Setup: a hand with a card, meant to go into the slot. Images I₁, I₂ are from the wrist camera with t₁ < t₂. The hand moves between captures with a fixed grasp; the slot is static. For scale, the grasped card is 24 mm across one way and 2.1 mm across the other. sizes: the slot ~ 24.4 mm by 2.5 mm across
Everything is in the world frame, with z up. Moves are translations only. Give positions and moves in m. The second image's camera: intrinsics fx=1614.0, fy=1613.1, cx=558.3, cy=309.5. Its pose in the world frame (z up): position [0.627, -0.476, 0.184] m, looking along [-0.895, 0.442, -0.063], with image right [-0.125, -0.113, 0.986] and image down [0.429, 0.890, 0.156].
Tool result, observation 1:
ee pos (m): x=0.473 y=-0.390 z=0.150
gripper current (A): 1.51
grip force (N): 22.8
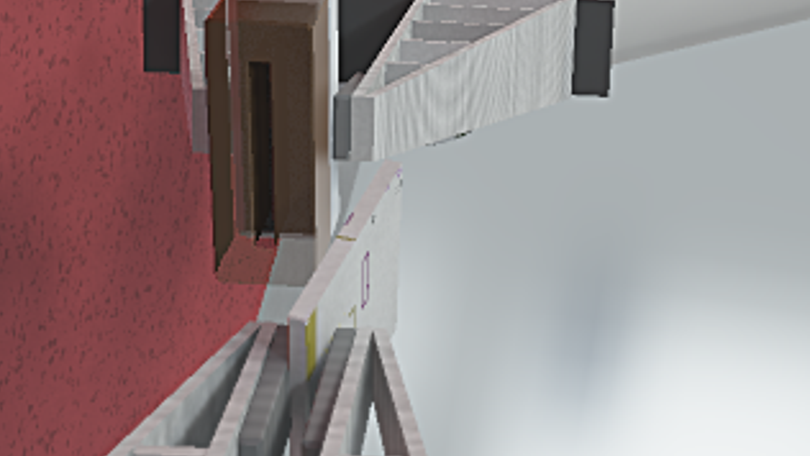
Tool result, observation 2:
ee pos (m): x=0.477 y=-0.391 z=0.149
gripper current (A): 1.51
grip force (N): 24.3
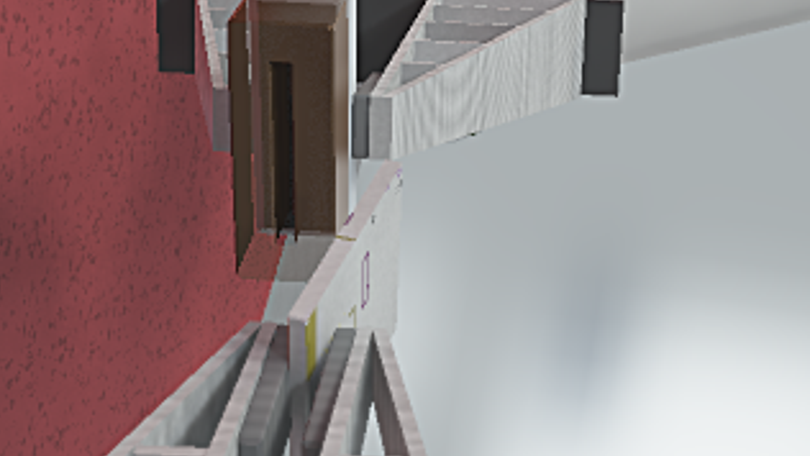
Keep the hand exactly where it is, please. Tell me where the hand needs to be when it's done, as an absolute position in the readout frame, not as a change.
x=0.477 y=-0.391 z=0.149
